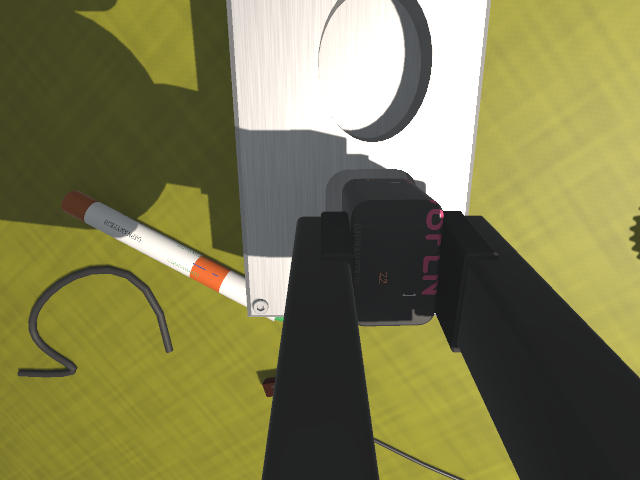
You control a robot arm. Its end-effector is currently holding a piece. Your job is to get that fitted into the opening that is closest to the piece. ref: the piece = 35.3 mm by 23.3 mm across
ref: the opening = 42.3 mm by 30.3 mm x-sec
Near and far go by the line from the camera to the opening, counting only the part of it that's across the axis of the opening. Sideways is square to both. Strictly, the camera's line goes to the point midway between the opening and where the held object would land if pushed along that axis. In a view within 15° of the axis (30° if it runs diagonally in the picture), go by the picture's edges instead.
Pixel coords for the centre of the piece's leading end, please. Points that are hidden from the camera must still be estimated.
[376, 231]
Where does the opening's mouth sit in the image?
[369, 231]
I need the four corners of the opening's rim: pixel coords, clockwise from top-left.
[325, 169], [418, 168], [410, 287], [325, 288]
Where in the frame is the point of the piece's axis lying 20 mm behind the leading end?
[387, 251]
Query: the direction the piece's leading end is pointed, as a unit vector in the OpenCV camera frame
[-0.03, -0.31, 0.95]
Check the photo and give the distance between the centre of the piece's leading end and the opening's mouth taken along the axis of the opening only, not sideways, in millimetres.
4
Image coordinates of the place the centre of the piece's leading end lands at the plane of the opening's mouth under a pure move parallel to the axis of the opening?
[375, 227]
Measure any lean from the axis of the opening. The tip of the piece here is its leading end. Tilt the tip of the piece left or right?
Right
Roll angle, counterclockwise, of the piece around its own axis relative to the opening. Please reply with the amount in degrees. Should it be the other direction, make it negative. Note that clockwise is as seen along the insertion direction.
0.0
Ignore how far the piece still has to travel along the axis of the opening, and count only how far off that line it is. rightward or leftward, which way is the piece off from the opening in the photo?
rightward
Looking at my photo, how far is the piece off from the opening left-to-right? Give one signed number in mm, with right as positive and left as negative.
+2 mm
